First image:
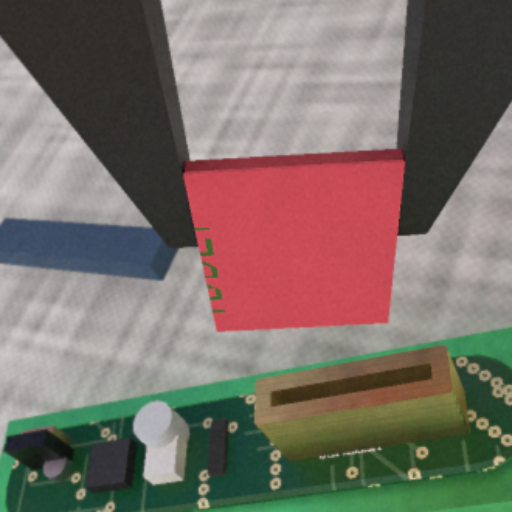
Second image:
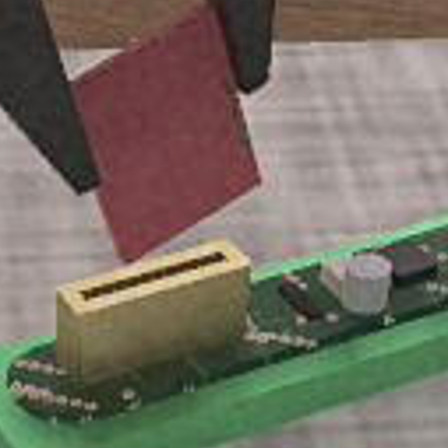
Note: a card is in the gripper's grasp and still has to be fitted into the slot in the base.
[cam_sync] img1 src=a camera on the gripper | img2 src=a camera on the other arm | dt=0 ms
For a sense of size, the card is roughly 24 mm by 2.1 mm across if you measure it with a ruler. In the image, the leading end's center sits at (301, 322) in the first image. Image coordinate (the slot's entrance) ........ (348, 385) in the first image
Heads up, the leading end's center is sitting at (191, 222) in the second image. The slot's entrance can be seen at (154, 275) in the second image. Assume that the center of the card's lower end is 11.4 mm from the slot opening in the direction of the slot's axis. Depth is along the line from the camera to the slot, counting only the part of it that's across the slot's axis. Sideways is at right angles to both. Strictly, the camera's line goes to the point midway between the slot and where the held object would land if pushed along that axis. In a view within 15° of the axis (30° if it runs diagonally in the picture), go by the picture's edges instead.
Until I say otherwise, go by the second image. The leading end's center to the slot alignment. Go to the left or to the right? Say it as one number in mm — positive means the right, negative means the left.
-5.1
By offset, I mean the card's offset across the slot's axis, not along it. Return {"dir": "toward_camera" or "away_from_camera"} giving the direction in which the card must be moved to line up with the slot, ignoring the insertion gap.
{"dir": "away_from_camera"}
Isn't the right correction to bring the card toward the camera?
No
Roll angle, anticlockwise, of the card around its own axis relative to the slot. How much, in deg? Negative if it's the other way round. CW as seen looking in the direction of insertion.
2
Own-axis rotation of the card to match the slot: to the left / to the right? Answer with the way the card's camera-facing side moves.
left
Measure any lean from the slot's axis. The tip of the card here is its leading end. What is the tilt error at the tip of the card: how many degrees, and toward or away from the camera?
9° away from the camera
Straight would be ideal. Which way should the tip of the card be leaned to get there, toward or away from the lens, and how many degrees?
Toward the lens, 9°
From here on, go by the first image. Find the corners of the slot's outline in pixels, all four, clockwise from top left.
(271, 391), (430, 362), (432, 379), (270, 407)
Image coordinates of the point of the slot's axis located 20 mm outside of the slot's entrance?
(303, 313)
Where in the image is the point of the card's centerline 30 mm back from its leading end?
(293, 173)
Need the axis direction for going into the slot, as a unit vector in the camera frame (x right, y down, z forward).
[0.36, 0.57, 0.74]
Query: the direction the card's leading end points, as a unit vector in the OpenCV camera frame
[0.05, 0.61, 0.79]
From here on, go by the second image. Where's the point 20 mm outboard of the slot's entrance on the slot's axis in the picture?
(158, 160)
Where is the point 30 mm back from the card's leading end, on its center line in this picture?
(138, 58)
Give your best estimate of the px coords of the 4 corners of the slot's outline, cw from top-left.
(78, 291), (221, 250), (229, 259), (85, 301)
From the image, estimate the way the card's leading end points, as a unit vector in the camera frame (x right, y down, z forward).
[0.27, 0.60, 0.76]
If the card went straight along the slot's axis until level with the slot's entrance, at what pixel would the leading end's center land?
(188, 286)
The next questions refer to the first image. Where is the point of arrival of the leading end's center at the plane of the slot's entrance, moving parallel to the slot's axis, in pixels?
(327, 360)
